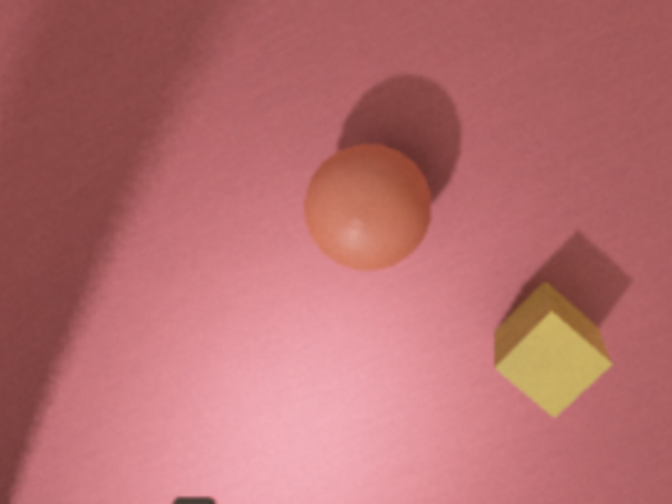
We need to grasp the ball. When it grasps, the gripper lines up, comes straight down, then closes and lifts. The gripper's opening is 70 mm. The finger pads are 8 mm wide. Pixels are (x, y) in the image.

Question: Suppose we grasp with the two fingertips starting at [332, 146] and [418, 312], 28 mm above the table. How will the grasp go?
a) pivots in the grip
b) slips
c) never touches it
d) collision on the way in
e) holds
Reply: e
